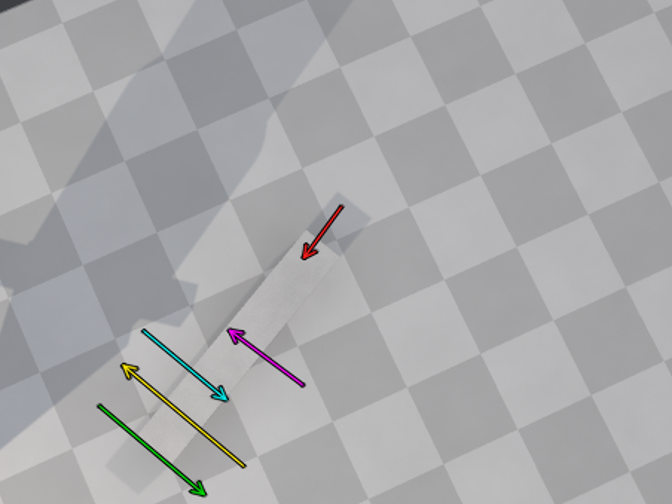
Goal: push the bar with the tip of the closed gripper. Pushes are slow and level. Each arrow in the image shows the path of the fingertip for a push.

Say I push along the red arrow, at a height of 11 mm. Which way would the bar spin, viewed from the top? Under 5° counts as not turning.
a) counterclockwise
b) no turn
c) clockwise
b
